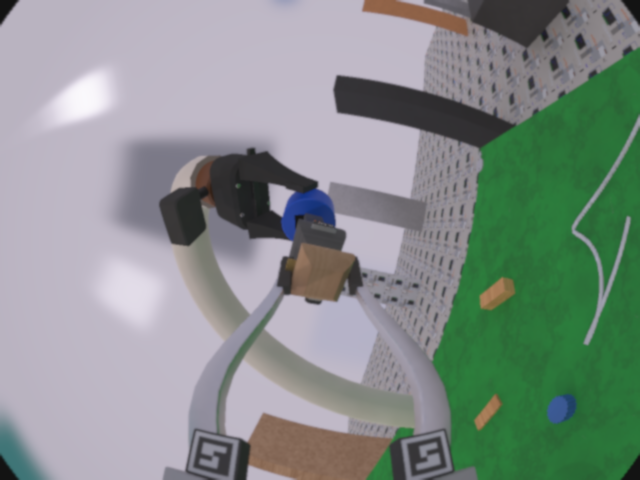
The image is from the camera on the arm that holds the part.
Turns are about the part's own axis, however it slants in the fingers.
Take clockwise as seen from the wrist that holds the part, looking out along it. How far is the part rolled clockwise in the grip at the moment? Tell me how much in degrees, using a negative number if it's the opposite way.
+16
